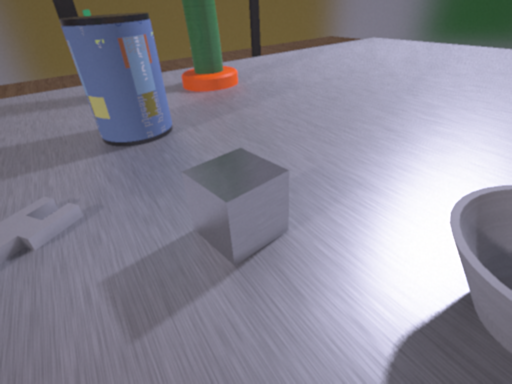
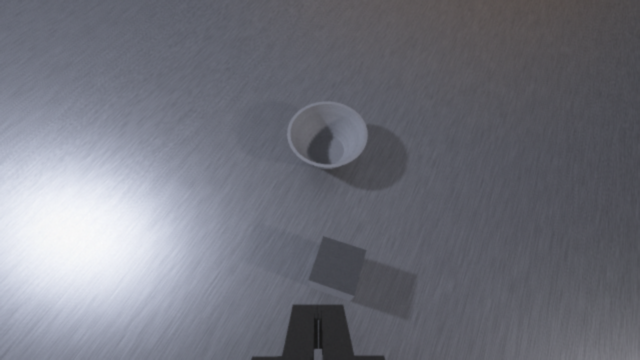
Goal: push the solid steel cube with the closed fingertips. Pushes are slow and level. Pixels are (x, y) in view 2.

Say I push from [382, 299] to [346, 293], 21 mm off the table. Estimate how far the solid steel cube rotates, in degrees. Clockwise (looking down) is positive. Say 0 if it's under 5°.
31
